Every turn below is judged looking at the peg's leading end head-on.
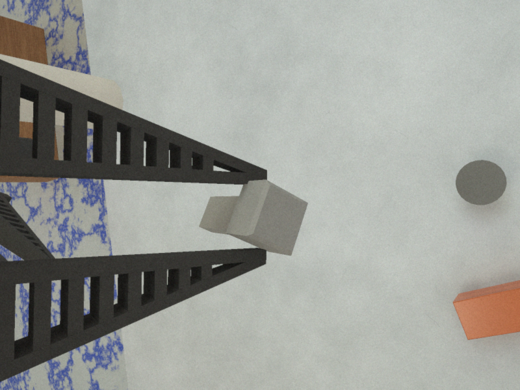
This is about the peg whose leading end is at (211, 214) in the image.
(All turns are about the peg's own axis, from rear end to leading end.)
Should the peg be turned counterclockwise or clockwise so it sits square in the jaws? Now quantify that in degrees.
clockwise, 22°

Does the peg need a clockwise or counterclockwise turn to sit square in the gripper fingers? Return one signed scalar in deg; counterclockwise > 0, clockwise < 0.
-22
